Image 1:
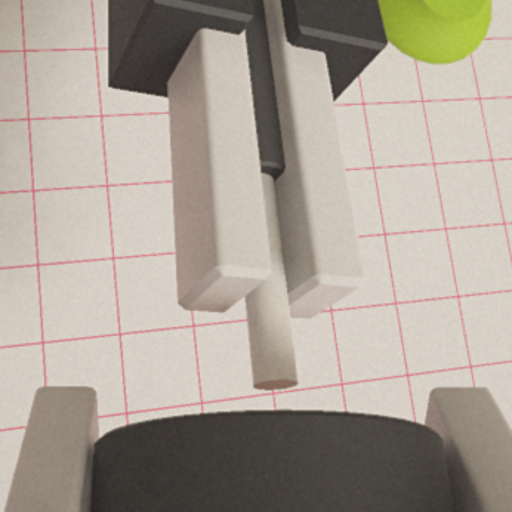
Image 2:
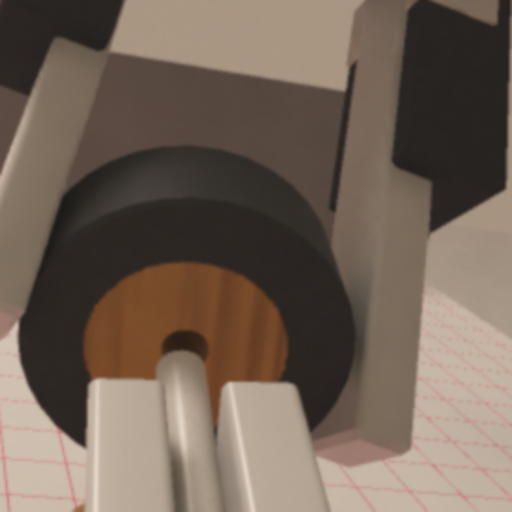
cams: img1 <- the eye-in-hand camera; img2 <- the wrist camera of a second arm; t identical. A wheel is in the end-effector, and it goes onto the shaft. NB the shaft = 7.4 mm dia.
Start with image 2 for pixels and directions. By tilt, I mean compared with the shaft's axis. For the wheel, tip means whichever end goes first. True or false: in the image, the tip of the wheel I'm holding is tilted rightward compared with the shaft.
False
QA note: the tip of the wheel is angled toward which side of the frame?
Left
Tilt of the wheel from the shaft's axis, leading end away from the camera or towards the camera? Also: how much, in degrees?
towards, 1°
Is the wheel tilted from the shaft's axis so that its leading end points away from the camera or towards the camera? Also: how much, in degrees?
towards, 1°
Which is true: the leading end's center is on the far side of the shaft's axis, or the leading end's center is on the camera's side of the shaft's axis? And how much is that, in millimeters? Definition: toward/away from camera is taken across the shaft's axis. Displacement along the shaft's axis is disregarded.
far side, 3.1 mm
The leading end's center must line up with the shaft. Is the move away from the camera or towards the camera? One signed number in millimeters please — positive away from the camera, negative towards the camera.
-3.1
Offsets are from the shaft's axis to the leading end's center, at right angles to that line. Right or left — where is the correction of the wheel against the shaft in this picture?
Left
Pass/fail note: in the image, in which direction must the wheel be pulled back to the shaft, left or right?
Left
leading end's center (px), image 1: (264, 443)
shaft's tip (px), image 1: (275, 385)
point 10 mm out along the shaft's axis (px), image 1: (282, 450)
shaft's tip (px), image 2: (180, 370)
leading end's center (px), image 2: (185, 349)
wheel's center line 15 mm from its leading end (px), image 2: (182, 295)
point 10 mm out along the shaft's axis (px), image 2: (175, 328)
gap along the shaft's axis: 8.4 mm
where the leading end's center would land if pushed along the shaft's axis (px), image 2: (189, 386)
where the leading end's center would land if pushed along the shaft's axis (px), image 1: (259, 388)
